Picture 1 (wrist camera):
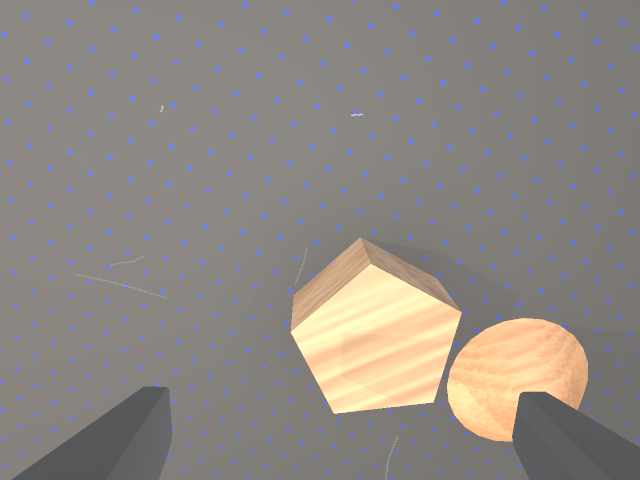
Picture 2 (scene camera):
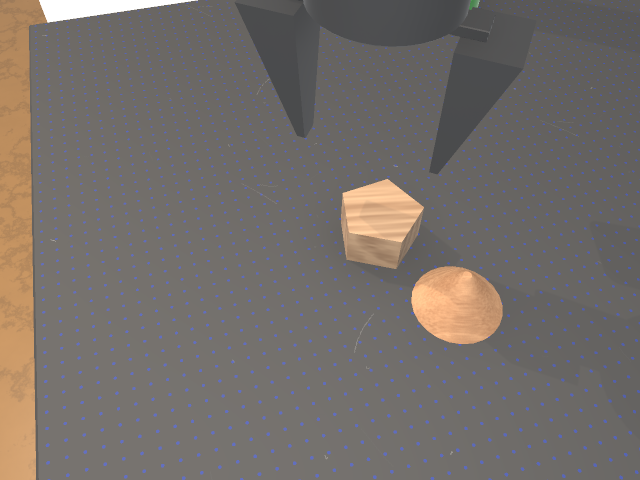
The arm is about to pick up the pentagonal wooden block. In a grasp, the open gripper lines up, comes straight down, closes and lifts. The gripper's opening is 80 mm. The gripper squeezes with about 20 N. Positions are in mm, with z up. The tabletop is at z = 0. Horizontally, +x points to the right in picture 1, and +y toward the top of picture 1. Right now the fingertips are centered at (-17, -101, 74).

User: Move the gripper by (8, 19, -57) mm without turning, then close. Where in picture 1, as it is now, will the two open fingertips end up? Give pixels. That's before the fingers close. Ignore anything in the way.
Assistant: (238, 255) and (472, 260)

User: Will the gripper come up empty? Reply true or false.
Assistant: true
